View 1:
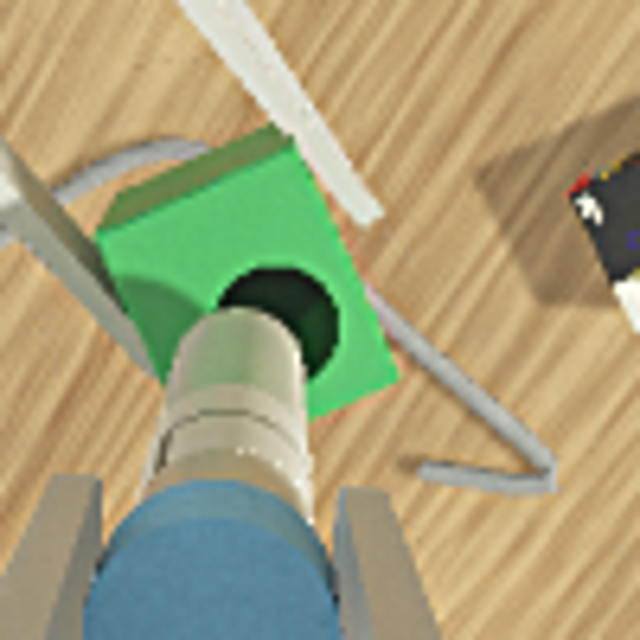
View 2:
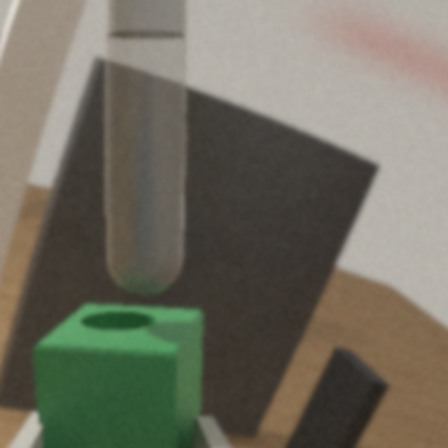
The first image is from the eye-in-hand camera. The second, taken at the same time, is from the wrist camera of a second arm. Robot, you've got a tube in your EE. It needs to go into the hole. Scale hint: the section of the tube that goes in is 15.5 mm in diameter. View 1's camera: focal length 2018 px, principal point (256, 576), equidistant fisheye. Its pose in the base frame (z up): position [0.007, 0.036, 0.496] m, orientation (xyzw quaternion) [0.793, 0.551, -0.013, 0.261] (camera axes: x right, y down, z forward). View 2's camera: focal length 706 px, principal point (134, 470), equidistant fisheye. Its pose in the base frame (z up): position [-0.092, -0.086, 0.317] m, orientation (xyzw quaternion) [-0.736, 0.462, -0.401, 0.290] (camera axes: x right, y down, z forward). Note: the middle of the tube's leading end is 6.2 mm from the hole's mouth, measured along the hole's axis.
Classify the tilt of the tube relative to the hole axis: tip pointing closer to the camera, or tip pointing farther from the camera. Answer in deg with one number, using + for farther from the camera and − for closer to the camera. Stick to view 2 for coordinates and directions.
0.6

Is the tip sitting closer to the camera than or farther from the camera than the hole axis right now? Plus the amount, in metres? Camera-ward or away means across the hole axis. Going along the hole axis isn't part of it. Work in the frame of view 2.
0.0004 m closer

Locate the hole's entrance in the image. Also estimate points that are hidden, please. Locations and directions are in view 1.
(276, 327)

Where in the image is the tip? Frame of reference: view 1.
(239, 360)

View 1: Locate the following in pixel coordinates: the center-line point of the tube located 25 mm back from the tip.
(234, 402)

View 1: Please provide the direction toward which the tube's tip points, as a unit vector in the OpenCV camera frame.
[0.01, -0.29, 0.96]

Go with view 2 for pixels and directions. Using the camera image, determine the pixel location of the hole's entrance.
(118, 320)

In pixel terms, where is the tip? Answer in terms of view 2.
(144, 292)

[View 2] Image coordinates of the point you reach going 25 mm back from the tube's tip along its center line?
(145, 173)

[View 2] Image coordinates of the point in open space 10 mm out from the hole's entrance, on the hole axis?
(117, 274)

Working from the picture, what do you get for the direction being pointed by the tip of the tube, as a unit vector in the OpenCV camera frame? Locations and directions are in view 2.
[0.00, 0.88, 0.47]

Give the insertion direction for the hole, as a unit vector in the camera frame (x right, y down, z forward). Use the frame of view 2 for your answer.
[0.01, 0.89, 0.46]

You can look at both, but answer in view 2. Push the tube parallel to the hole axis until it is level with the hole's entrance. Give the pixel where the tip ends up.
(144, 320)

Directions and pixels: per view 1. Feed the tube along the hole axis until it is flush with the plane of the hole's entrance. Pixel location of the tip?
(239, 351)

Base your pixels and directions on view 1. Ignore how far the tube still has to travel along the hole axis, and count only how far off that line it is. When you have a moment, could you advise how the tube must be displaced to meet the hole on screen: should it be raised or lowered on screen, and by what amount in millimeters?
Raised, 3.1 mm
